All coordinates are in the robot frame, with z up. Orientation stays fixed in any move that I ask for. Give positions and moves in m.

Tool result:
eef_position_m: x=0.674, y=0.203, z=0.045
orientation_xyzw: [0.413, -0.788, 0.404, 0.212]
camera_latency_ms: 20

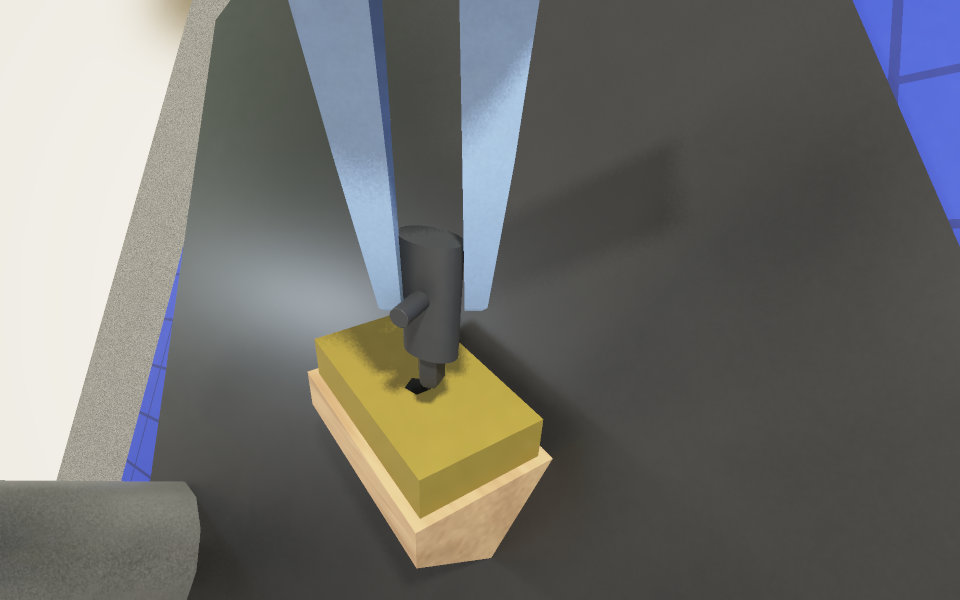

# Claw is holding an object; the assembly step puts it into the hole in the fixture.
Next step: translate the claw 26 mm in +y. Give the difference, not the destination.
x=0.000, y=0.026, z=0.000

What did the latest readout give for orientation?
[0.413, -0.788, 0.404, 0.212]
